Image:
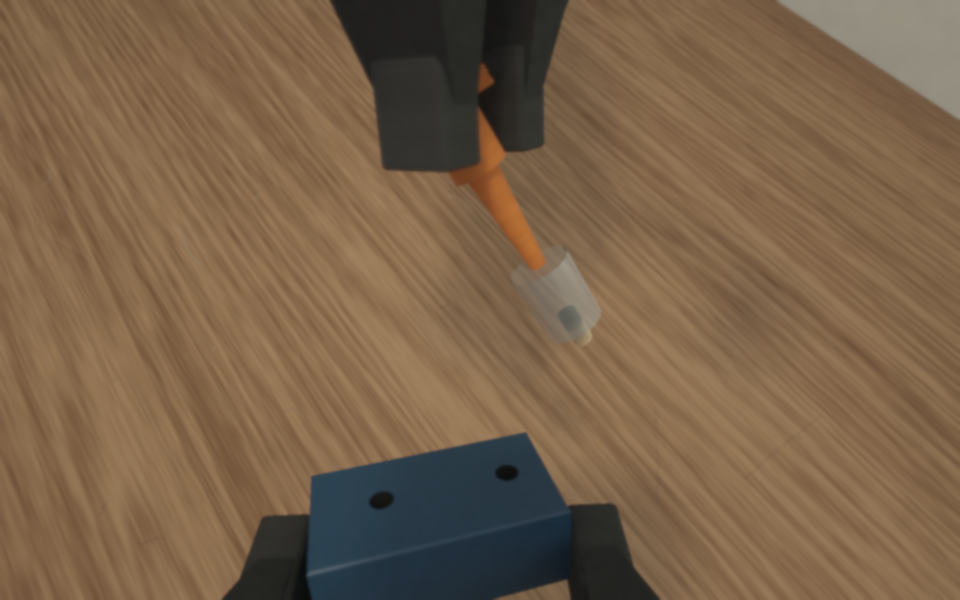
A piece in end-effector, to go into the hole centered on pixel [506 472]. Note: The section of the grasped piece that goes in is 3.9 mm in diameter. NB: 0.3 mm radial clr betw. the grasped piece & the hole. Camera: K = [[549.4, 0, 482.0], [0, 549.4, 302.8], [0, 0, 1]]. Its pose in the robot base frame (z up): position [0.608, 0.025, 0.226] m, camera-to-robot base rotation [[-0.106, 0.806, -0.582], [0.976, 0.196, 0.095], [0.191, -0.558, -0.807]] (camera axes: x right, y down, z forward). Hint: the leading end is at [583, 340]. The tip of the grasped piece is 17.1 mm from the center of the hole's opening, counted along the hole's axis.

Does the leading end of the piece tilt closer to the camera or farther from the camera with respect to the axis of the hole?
farther
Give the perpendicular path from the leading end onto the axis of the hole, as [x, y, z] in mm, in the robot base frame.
[19.0, -17.0, 6.2]
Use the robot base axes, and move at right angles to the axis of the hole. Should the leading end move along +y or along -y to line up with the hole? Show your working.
Move right ≈ -15.3 mm, along [-0.04, 0.96, 0.29]
Move farther from the camera ≈ -21.3 mm, along [-0.86, 0.11, -0.50]
y: -15.3 × 0.96 + -21.3 × 0.11 = -17.0 mm
Answer: -y
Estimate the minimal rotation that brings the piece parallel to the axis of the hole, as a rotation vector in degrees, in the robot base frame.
[-23, -4, -16]
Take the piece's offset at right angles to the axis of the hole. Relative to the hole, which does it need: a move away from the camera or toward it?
toward
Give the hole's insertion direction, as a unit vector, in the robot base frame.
[0.51, 0.27, -0.82]
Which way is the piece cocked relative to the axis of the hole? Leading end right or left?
right
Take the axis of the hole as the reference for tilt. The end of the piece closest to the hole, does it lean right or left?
It leans right.
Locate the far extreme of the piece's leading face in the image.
[582, 335]
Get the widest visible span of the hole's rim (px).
24 px
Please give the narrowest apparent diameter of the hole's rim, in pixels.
16 px
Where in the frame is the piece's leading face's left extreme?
[575, 343]
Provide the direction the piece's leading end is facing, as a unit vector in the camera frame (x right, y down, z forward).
[0.52, 0.76, 0.40]
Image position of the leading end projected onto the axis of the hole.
[503, 395]
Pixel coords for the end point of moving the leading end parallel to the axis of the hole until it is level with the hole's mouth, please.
[582, 409]
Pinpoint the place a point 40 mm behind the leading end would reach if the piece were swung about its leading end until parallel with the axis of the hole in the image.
[588, 141]
